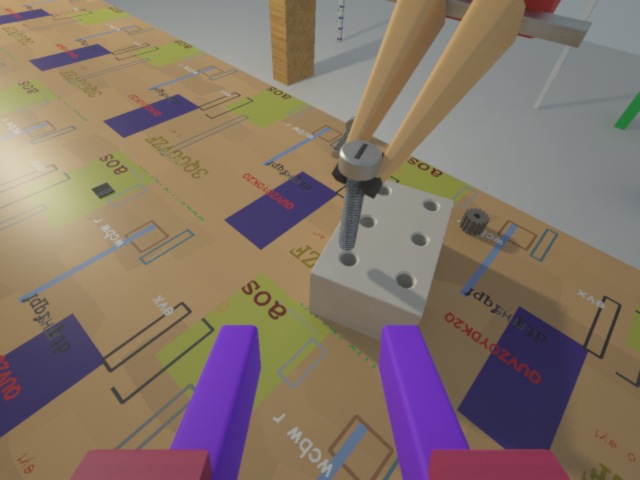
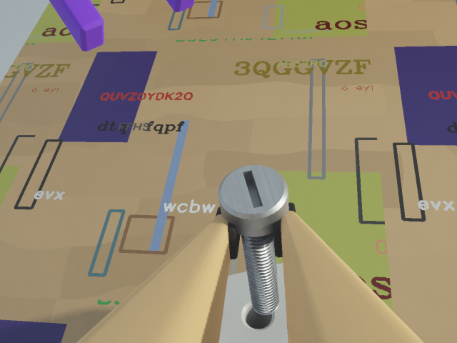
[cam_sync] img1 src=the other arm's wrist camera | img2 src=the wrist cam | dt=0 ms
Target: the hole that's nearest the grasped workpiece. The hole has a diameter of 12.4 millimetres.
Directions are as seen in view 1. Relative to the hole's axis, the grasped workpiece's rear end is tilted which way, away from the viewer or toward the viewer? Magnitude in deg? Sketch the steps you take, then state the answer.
If it were straight, the grasped workpiece would be seen about 41° from end-on
It's seen about 41° from end-on
Its rear end leans 41 - 41 = 0°
=> 0°

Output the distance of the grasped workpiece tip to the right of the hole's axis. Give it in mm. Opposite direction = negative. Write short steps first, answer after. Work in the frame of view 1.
Lower end at (346, 244), hole at (348, 258)
Gap along the axis ≈ 11.7 mm
Pushed straight in, it lands at (344, 255)
Its miss has a component of 4.5 px to the left
Scale that way ≈ 1.38 px/mm
Offset = 4.5 / 1.38 = 3.3 mm
=> -3.3

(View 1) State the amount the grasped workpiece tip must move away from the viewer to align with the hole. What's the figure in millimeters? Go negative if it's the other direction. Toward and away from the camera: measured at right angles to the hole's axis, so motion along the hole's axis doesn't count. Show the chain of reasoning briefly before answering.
View 1: lower end at (346, 244), hole at (348, 258)
View 2: lower end at (265, 303), hole at (258, 314)
Let g be the gap along the axis, d the offset away from view 1's camera, and s the offset to the right in view 1
s ≈ -3.2 mm
In view 1 it looks 9.0 mm out along the axis: 0.63 g + 0.78 d + 0.01 s = 9.0
In view 2 it looks 4.4 mm out along the axis: 0.45 g - 0.84 d - 0.31 s = 4.4
Solving: g = 11.6 mm, d = 2.2 mm
=> -2.2
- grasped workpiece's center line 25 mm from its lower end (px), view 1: (350, 220)
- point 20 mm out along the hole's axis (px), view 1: (352, 240)
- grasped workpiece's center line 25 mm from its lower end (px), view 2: (262, 272)
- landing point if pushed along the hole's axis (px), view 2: (266, 315)

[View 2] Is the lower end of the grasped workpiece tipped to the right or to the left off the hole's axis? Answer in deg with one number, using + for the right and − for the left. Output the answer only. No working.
0

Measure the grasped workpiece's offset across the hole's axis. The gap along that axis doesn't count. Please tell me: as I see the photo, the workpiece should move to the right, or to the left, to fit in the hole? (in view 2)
To the left
